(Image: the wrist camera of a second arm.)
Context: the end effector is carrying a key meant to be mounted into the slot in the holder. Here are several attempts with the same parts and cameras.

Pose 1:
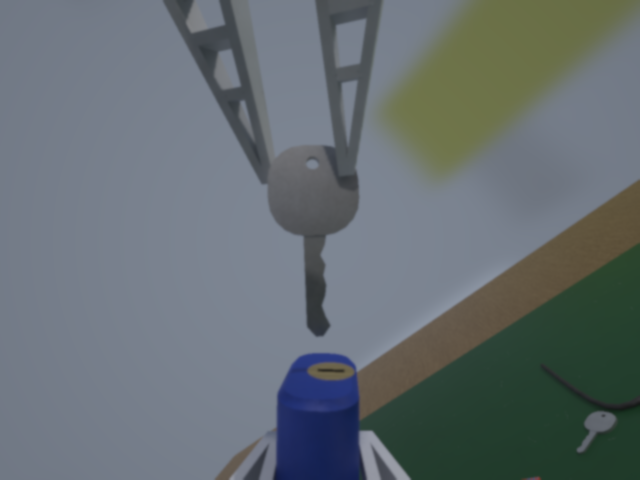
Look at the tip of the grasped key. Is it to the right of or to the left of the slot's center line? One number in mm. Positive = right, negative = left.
-3.4
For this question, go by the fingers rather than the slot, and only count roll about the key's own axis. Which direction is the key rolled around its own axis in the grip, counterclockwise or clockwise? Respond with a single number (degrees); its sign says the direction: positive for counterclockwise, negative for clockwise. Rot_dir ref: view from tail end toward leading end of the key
18
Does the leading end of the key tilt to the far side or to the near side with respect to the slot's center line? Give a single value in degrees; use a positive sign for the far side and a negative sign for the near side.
0
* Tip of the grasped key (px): x=319, y=335
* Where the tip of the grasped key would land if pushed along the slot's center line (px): x=319, y=366

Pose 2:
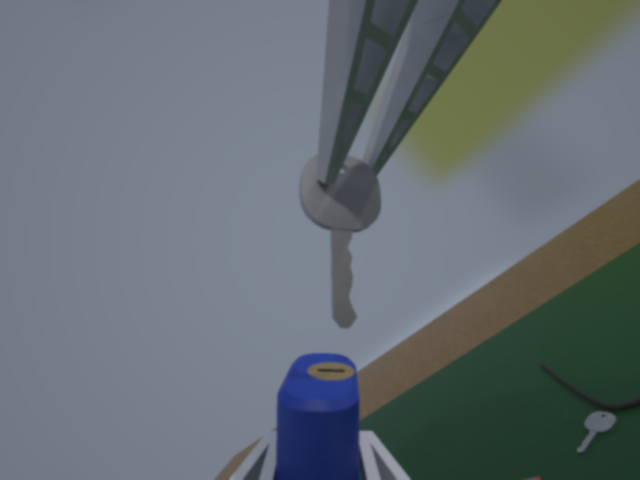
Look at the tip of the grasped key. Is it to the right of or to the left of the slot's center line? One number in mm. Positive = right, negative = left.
4.1
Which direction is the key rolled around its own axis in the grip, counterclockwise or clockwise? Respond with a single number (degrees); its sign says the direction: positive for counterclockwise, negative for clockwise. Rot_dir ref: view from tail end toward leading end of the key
-26
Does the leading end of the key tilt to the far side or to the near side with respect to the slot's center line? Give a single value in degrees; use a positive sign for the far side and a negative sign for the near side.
-16
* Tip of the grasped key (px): x=345, y=328
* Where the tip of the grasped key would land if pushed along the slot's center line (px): x=345, y=371

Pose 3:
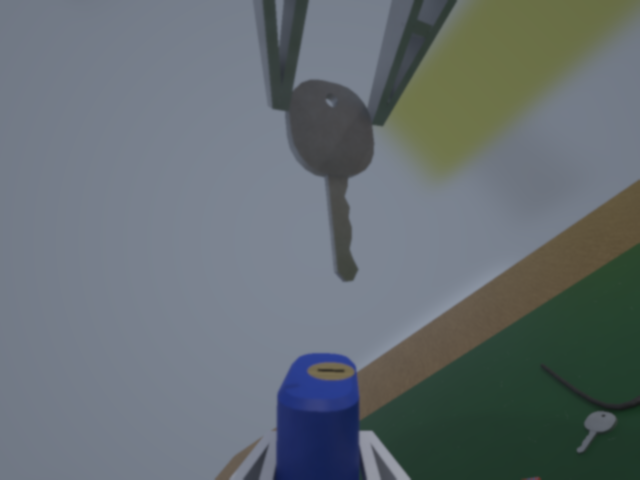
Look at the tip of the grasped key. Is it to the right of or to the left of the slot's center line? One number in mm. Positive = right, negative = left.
4.7
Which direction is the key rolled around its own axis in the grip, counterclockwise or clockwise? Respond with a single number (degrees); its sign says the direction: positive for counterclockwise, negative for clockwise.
0
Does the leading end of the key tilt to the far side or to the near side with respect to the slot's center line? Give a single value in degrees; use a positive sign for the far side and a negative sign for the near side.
0
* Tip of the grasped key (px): x=347, y=281
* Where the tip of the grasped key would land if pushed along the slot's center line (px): x=348, y=374

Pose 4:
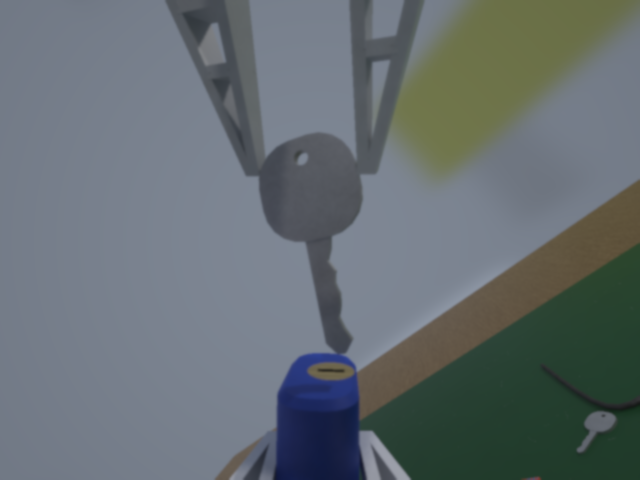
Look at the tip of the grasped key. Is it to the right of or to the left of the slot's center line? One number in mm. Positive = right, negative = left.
3.1
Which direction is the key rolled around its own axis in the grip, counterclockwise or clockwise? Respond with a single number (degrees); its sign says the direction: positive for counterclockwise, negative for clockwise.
1
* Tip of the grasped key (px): x=342, y=352
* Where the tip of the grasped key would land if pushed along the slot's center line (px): x=342, y=382

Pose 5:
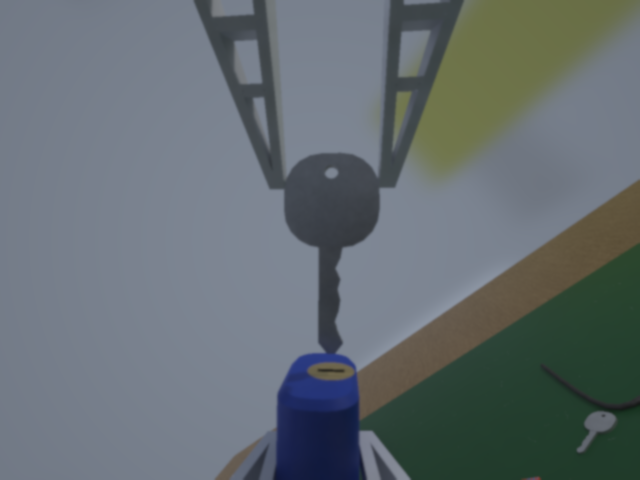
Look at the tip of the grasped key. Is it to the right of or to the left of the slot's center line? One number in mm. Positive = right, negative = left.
0.0
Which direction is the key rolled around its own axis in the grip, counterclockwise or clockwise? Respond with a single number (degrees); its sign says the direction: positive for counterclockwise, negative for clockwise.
0
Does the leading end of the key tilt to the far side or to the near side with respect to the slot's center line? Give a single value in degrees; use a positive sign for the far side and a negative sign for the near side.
0
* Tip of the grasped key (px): x=331, y=353
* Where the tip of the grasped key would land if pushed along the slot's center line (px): x=331, y=370

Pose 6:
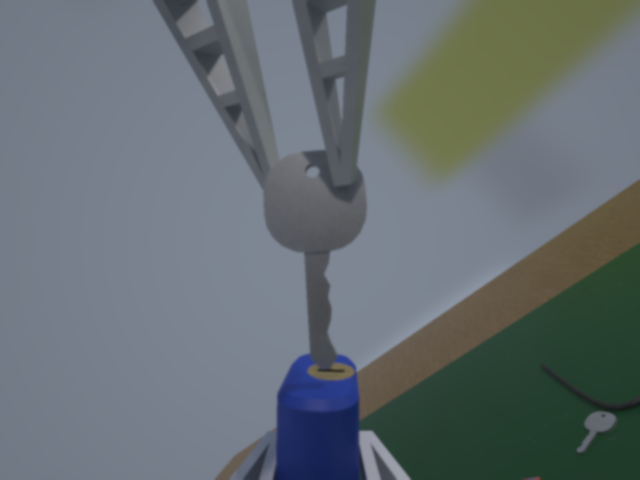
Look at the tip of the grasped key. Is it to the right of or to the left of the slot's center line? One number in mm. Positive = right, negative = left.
-1.5
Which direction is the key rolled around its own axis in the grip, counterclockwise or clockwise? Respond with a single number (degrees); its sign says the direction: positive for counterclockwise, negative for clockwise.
22
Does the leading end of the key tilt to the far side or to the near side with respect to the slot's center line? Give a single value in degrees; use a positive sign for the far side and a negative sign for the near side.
-2
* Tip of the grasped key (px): x=325, y=368
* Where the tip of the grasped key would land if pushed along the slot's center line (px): x=325, y=382

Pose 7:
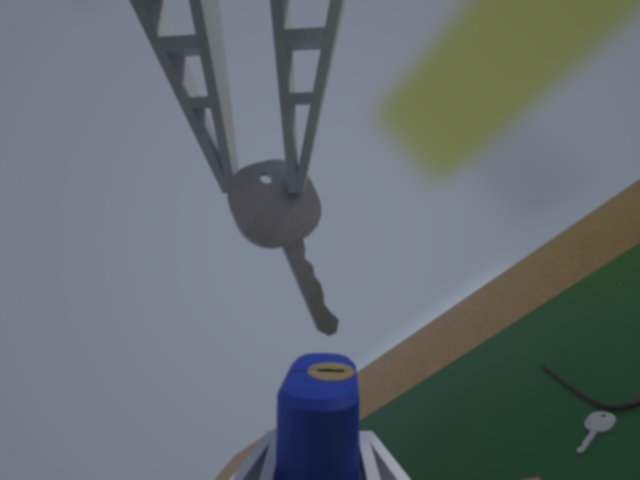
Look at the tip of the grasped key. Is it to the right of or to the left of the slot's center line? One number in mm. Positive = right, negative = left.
0.4
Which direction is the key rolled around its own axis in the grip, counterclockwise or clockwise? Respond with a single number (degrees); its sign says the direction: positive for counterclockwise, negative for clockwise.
25
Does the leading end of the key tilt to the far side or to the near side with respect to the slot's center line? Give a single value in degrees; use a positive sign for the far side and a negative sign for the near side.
-3
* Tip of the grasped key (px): x=332, y=334
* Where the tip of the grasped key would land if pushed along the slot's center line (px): x=332, y=366

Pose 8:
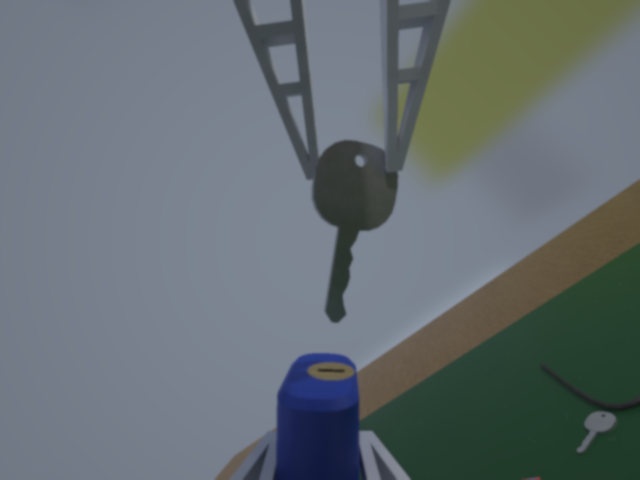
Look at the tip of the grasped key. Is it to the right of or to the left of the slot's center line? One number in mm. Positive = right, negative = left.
0.9
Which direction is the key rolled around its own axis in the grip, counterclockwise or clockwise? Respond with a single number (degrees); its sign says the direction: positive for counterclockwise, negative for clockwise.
18
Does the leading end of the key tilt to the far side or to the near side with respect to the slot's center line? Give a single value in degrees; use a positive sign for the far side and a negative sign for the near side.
4
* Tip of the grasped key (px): x=334, y=321
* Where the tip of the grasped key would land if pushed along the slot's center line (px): x=334, y=358
